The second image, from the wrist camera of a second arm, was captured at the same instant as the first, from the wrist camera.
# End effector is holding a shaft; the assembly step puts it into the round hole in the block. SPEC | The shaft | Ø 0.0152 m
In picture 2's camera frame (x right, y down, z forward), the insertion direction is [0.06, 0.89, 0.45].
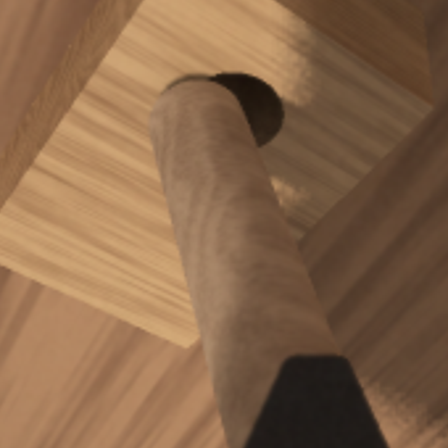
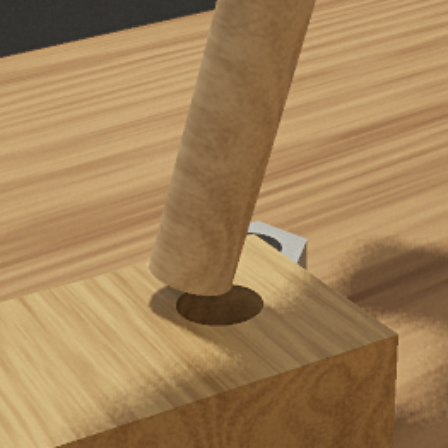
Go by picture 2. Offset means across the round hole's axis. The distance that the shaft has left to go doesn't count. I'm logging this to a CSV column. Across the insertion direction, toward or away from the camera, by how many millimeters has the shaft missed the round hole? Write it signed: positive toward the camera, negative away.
-3.3

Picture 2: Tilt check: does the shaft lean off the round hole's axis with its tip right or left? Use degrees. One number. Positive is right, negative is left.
-16.5

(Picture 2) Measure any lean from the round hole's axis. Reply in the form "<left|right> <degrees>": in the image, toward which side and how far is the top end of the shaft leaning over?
right 16.5

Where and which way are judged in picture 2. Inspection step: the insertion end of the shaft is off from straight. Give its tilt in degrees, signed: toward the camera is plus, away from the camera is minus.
2.6°

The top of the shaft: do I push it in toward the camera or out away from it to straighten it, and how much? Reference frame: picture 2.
In toward the camera, 2.6 degrees
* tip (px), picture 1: [196, 125]
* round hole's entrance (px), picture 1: [236, 113]
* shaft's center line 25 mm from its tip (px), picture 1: [224, 210]
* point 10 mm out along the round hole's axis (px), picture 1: [232, 153]
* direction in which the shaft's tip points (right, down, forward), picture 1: [-0.24, -0.67, 0.71]
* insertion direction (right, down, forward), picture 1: [0.00, -0.80, 0.60]
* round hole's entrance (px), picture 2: [219, 303]
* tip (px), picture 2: [190, 275]
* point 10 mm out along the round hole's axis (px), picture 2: [217, 253]
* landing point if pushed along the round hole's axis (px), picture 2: [191, 296]
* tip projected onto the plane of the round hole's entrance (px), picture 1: [198, 108]

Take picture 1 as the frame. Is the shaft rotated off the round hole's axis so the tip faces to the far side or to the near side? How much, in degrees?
11.6° to the far side
